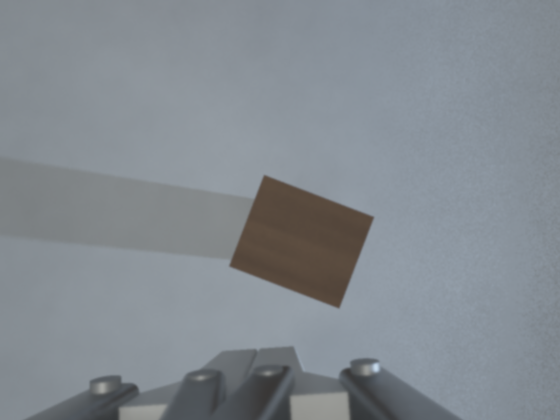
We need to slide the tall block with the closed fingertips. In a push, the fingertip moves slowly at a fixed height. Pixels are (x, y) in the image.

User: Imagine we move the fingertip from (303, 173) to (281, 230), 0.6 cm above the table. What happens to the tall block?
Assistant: It slides, and turns counterclockwise by about 25° (seen from above).
